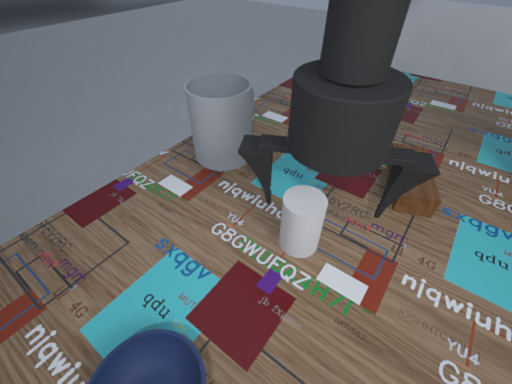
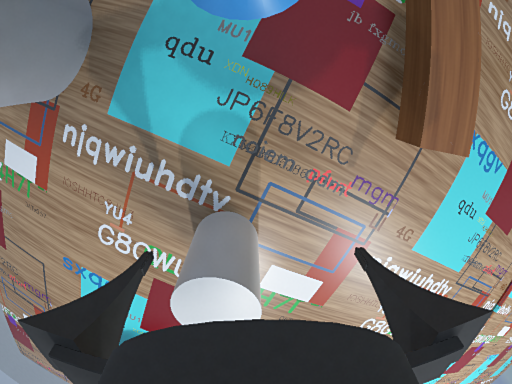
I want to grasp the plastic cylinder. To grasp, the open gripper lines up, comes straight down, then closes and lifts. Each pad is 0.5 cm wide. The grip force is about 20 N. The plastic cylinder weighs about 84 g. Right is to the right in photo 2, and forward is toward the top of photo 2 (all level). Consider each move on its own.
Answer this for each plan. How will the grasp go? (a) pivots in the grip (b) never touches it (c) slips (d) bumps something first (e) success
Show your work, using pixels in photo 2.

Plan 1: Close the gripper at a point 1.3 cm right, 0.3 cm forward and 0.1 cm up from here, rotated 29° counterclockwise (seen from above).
Open fingertips: [194, 290] and [373, 200]
Their height above the table: 4.1 cm
Way in: a finger hits the plastic cylinder at [187, 324].
Answer: d

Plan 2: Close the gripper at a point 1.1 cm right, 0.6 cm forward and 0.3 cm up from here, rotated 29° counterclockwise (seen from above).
Open fingertips: [190, 289] and [373, 197]
Their height above the table: 4.4 cm
Way in: a finger hits the plastic cylinder at [183, 320].
Answer: d
